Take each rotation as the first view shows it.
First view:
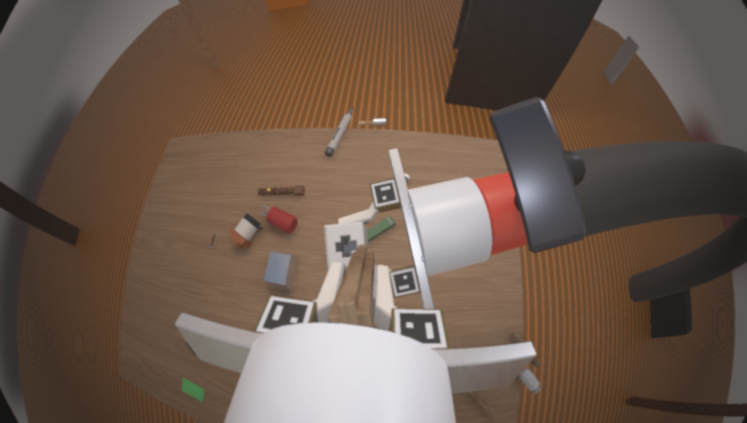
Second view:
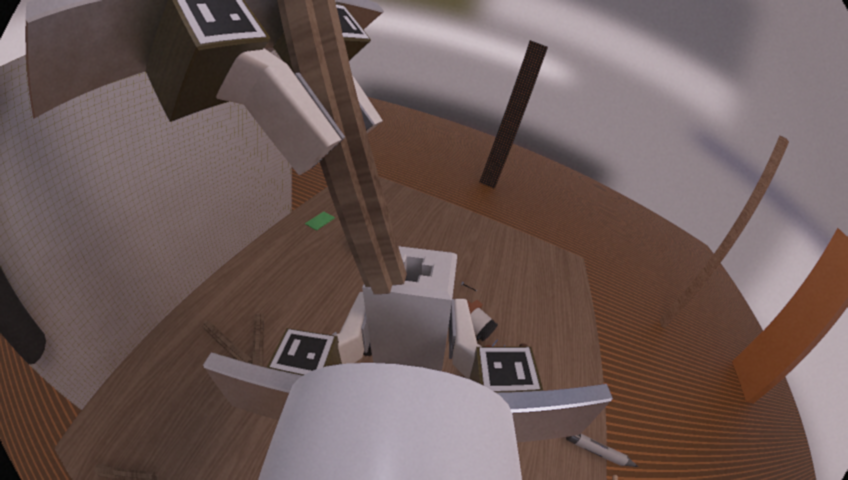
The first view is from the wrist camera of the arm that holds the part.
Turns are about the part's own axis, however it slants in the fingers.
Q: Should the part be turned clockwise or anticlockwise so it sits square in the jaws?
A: clockwise
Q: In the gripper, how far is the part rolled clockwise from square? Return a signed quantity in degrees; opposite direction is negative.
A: -13
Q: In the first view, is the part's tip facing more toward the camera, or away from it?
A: away
